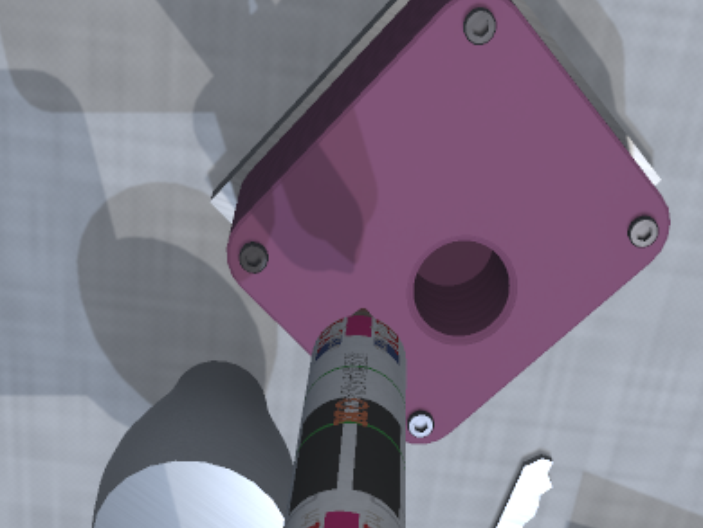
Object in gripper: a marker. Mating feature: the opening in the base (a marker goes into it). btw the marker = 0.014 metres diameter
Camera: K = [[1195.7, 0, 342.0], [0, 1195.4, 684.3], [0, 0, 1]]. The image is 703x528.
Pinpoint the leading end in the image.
(362, 312)

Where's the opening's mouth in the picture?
(461, 292)

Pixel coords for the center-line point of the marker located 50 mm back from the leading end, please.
(351, 452)

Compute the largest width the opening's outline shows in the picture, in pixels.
99 px

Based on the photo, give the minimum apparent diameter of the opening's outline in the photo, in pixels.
93 px

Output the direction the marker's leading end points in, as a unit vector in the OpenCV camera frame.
[0.04, -0.61, 0.79]

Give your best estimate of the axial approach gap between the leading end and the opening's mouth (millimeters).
10 mm

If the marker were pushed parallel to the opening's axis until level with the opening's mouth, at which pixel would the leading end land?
(361, 289)

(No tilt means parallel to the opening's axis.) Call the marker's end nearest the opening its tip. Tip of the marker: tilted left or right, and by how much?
Right by 2.7°

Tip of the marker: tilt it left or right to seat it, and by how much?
Left by 2.7°

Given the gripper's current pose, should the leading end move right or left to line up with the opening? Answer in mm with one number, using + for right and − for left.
17

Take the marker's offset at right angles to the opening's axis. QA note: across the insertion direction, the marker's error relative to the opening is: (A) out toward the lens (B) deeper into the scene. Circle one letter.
A

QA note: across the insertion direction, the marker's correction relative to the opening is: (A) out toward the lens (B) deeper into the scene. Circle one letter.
B
